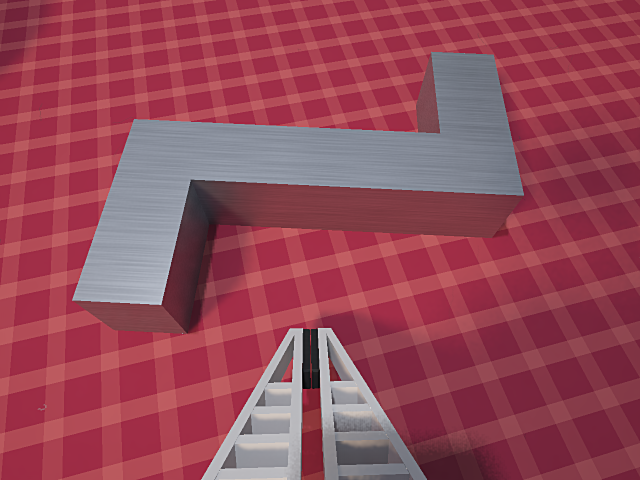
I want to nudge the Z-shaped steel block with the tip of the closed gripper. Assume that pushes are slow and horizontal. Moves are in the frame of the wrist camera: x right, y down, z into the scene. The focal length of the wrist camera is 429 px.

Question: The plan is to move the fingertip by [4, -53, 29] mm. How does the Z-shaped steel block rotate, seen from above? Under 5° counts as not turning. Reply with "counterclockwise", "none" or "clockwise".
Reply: none

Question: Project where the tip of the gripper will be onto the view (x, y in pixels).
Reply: [322, 172]

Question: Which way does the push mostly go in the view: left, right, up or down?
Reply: up

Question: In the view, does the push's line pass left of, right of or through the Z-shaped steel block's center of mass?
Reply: Through it

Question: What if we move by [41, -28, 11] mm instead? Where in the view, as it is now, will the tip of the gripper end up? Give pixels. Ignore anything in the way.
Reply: [437, 242]
